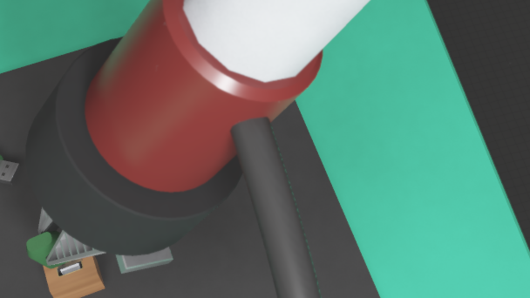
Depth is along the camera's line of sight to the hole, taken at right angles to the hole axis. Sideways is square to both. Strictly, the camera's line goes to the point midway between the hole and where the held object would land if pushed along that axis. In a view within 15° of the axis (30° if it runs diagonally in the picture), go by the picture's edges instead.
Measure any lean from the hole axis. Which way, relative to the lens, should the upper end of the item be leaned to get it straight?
Away from the lens
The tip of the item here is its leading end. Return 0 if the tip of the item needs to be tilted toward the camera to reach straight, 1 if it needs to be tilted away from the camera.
0
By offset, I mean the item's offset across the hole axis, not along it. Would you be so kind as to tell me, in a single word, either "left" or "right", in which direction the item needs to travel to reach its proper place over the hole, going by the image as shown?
left
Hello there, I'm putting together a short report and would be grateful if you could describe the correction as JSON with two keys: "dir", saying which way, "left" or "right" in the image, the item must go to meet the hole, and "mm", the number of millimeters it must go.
{"dir": "left", "mm": 2}
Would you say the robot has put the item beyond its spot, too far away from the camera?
Yes
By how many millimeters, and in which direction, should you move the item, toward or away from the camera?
1 mm toward the camera
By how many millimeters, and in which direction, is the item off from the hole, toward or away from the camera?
1 mm away from the camera
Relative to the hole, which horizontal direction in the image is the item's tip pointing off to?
Right
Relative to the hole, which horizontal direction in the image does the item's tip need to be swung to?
Left
